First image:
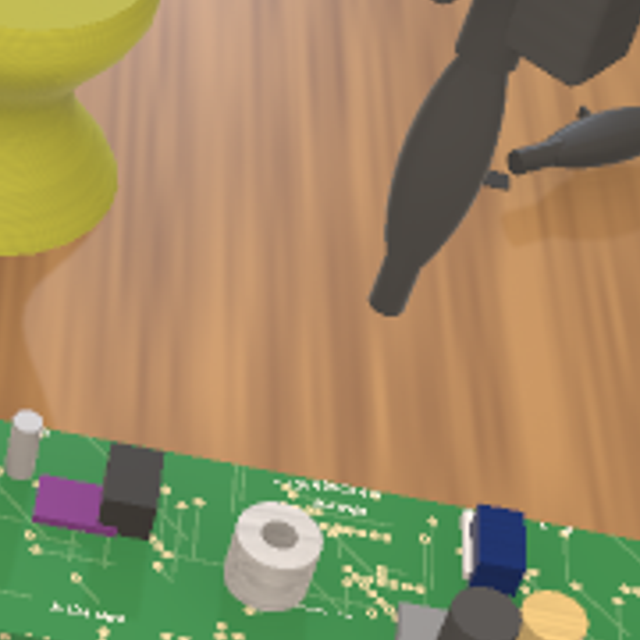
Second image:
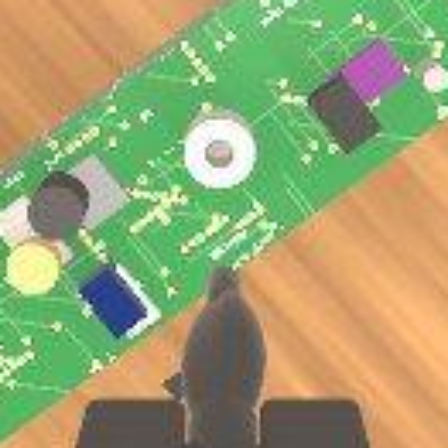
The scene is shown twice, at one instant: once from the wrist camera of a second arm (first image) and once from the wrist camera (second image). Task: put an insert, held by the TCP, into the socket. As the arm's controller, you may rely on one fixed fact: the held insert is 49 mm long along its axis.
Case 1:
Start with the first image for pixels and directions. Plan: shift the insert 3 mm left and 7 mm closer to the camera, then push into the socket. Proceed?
Not yet. Swing the insert's tail end 2.5 degrees left and 4.6 degrees closer to the camera, pivoting on its tip. Then make that move, and slide it straight in.
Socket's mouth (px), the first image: [279, 534]
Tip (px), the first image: [386, 304]
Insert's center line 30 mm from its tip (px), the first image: [487, 51]
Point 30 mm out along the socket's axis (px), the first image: [345, 333]
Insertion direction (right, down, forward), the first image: [-0.12, 0.68, 0.72]
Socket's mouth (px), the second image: [219, 153]
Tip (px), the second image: [224, 281]
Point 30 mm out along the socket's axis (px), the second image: [218, 217]
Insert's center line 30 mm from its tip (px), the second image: [223, 426]
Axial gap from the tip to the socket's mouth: 29 mm
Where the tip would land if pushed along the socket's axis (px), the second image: [223, 208]
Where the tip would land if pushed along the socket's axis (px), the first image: [319, 498]
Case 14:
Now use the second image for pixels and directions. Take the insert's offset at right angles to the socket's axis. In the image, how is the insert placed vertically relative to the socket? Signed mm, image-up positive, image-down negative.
-7 mm
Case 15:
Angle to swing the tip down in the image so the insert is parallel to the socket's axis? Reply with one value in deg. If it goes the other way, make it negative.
5.2
